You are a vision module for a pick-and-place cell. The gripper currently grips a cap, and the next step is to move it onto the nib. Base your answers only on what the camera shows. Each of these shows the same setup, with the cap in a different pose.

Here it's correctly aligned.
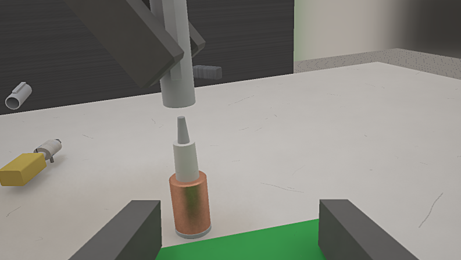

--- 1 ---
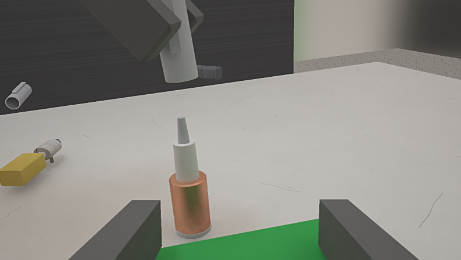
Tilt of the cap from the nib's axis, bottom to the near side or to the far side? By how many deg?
near side, 2°
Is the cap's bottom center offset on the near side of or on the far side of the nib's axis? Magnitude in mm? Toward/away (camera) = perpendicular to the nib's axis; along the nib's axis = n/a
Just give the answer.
0 mm
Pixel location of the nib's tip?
[181, 117]

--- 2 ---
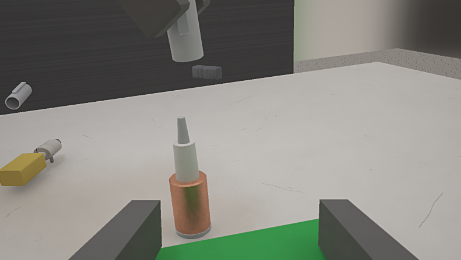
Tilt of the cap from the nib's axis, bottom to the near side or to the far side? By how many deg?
far side, 6°
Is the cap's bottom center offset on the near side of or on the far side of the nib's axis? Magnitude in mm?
far side, 14 mm
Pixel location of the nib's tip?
[181, 117]

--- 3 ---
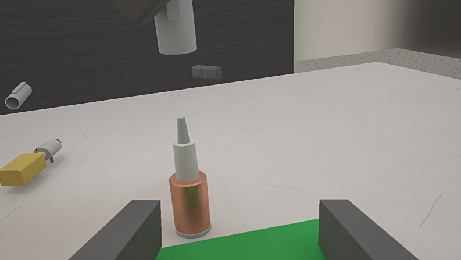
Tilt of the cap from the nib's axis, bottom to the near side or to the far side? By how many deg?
far side, 3°
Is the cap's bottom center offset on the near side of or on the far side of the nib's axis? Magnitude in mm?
near side, 14 mm
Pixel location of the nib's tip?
[181, 117]

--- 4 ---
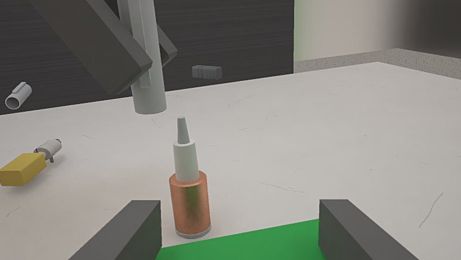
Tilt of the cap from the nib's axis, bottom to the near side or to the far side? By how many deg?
0°
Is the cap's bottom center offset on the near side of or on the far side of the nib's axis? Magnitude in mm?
far side, 6 mm
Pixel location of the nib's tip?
[181, 117]

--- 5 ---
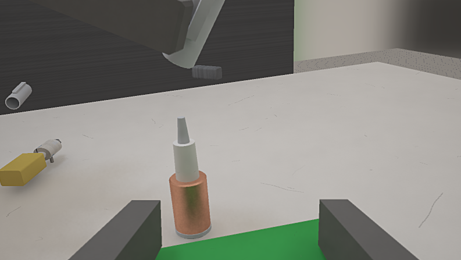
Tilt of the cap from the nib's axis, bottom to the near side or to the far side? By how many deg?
far side, 14°
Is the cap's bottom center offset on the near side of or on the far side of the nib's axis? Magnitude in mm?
near side, 1 mm
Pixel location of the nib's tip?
[181, 117]

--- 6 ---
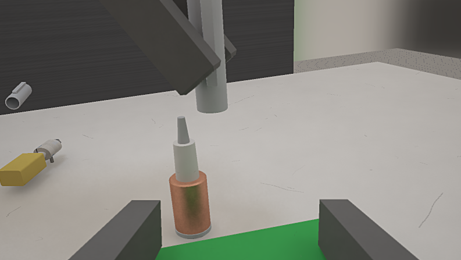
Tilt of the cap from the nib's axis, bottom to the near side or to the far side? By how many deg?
0°
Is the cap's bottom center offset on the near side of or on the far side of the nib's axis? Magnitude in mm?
far side, 5 mm
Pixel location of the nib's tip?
[181, 117]

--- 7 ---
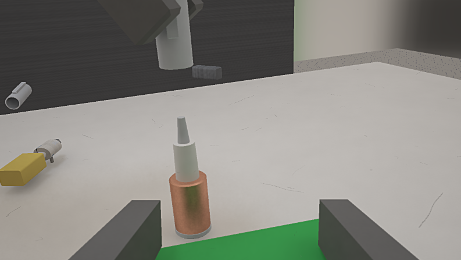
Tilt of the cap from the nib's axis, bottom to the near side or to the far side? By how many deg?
0°
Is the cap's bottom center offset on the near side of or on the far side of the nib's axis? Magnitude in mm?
0 mm
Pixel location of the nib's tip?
[181, 117]
